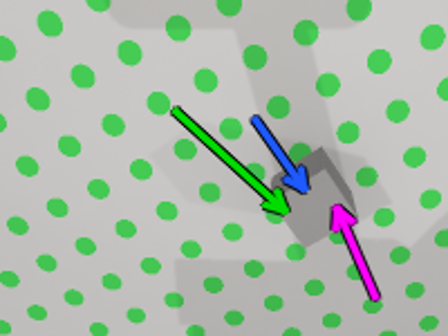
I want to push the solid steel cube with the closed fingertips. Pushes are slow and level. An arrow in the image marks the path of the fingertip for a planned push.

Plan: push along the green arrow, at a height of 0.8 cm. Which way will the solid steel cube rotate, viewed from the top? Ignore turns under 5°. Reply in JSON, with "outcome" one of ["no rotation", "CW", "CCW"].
{"outcome": "CCW"}
